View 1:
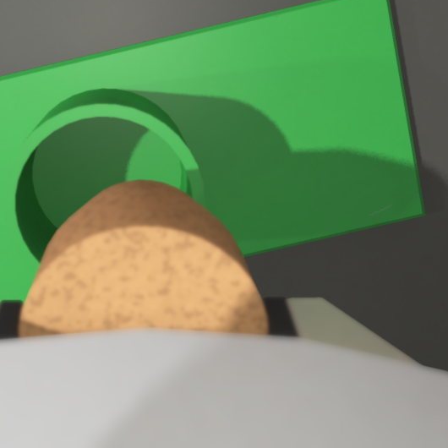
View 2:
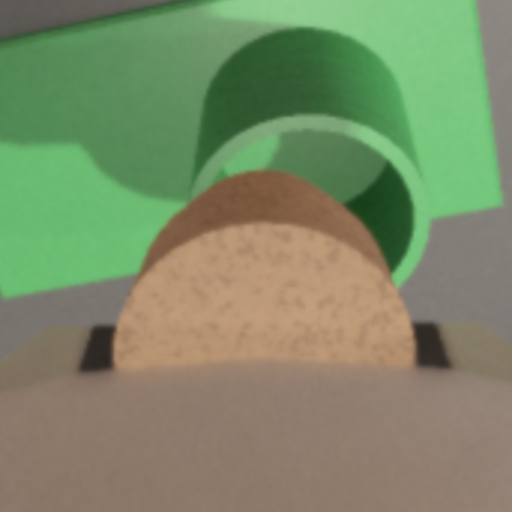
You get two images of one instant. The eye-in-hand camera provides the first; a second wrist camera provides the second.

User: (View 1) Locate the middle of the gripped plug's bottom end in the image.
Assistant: (142, 246)

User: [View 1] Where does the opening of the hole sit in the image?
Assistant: (104, 205)

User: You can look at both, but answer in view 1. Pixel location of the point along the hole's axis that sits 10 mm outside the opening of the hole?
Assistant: (102, 222)

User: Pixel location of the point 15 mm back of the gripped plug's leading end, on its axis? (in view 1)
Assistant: (143, 303)

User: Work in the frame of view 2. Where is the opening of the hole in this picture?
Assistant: (307, 224)

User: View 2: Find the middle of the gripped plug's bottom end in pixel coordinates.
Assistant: (262, 250)

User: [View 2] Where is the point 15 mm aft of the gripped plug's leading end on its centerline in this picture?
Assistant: (263, 317)

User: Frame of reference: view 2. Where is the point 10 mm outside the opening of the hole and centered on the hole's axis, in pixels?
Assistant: (310, 274)

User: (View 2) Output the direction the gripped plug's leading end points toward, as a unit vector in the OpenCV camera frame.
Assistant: [0.00, -0.36, 0.93]

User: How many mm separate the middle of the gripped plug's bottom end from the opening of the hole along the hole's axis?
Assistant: 10.1 mm

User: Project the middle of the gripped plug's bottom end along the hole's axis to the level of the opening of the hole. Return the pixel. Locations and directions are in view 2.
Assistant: (264, 201)

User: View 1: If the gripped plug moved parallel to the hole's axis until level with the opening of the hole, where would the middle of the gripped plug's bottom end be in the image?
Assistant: (140, 226)

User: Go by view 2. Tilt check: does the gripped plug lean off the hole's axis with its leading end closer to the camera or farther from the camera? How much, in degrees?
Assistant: 9° farther

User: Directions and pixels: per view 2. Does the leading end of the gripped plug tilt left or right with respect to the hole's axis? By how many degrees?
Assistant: 1° left

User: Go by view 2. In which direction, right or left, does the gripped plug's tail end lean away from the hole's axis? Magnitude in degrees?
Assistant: 1° right

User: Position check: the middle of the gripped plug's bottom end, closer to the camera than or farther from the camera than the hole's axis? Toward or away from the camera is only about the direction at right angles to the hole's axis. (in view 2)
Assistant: Closer
